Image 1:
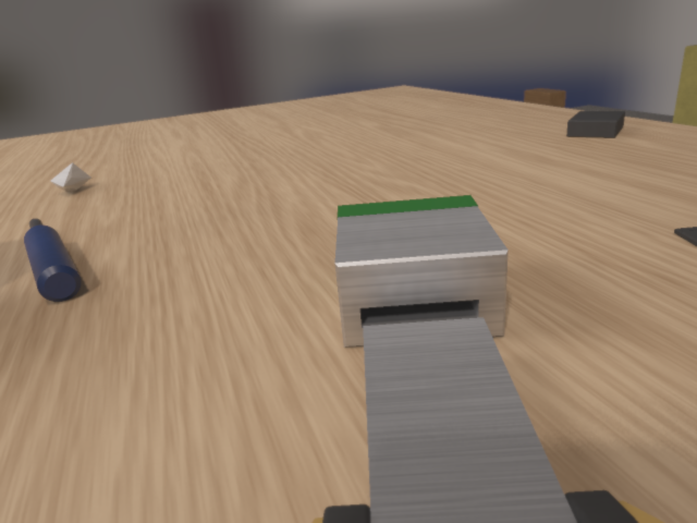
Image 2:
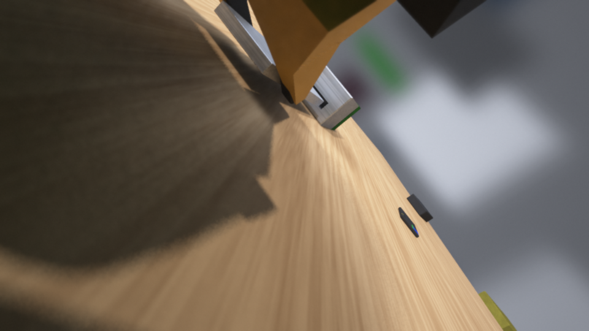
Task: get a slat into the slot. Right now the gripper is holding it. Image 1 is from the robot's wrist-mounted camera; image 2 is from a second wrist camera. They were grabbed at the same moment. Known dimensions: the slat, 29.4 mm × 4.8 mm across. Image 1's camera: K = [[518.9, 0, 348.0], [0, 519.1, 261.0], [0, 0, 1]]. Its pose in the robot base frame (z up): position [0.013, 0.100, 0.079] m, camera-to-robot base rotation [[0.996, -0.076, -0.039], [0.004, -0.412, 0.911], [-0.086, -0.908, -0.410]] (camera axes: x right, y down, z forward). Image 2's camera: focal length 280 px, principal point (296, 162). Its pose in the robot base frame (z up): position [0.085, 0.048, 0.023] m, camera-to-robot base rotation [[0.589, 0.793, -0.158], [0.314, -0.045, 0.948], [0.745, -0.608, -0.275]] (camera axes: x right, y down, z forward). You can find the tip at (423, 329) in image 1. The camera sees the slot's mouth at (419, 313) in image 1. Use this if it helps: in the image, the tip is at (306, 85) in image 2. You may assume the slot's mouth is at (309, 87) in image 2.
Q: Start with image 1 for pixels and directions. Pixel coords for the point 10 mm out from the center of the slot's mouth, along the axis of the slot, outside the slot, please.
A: (424, 334)
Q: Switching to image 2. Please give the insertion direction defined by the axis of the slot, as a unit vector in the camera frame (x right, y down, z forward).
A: [0.31, -0.04, 0.95]
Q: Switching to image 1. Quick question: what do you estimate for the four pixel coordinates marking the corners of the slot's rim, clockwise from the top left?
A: (359, 308), (478, 299), (478, 319), (361, 327)
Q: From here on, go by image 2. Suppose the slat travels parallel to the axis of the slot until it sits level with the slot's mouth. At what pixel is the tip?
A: (309, 87)
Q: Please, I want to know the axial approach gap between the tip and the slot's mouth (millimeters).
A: 7.3
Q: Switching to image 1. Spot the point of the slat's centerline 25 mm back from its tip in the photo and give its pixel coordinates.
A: (438, 395)
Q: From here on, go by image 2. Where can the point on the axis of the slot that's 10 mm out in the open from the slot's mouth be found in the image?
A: (305, 84)
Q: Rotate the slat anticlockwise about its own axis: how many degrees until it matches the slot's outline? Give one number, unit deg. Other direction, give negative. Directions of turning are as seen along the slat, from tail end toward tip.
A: 0
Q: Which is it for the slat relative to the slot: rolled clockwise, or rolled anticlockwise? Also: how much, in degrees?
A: 0 degrees
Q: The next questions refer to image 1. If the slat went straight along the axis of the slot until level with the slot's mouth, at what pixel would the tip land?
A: (419, 314)
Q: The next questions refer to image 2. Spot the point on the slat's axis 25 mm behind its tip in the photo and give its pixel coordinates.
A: (292, 74)
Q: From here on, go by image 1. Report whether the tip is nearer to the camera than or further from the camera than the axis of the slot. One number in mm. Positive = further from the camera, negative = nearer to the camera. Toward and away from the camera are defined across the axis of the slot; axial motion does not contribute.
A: 0.3
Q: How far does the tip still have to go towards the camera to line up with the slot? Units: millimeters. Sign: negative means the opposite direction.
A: 0.3
